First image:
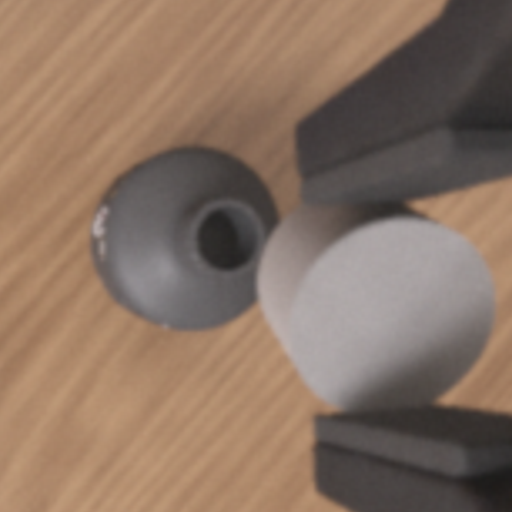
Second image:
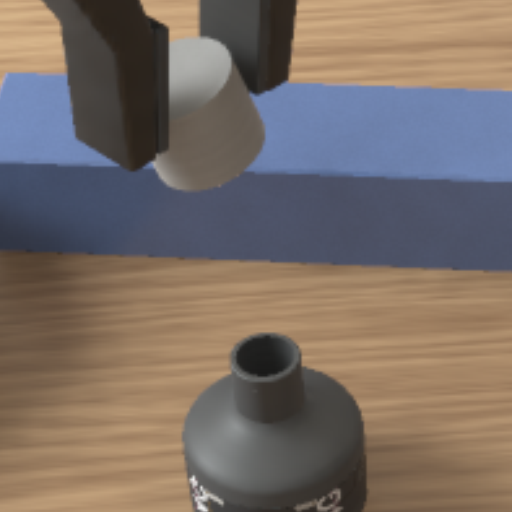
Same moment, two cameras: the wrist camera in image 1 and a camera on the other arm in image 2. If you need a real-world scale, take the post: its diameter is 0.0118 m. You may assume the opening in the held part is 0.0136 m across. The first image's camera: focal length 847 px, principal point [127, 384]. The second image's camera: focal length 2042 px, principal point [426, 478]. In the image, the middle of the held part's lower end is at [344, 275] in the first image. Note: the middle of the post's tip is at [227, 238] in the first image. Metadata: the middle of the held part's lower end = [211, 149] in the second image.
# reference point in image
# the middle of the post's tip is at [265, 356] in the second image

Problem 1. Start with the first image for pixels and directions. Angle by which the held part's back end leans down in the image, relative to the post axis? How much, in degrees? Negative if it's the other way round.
14
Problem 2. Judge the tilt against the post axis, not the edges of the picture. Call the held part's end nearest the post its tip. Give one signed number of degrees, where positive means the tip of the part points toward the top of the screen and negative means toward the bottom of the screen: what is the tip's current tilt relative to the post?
14
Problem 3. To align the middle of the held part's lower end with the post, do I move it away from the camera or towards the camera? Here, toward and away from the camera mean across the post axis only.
Away
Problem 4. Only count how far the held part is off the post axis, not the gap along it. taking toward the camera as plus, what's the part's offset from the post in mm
+2 mm
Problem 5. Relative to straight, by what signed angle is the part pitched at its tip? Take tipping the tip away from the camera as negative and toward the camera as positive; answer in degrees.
-9°
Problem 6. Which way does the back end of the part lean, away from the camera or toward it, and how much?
Toward the camera, 9 degrees.
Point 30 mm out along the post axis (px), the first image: [309, 235]
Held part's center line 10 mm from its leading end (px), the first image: [376, 307]
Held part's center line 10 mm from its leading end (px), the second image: [185, 100]
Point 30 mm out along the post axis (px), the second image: [250, 215]
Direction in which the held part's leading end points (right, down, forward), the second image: [0.29, 0.58, 0.76]
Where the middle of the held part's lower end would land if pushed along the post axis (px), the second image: [237, 362]
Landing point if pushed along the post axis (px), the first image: [212, 267]
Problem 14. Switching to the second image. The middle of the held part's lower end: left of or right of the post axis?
Left
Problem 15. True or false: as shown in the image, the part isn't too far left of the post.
False
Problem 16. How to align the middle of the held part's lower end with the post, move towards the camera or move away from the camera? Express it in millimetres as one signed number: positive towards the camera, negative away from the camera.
-1
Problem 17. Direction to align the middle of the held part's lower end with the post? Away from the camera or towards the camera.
Away
